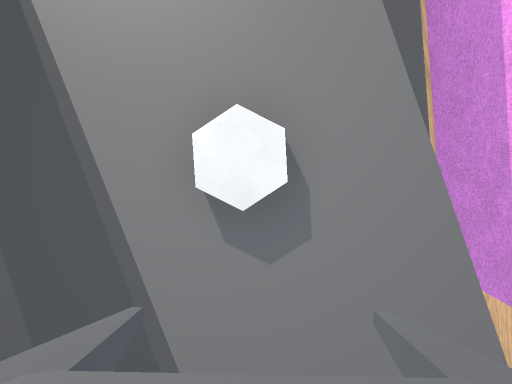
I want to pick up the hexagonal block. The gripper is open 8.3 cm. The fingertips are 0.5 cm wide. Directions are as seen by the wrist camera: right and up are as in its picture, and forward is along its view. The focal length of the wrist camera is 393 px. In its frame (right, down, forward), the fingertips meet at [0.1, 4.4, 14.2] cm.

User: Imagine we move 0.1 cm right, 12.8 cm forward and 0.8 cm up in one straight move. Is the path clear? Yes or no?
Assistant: Yes
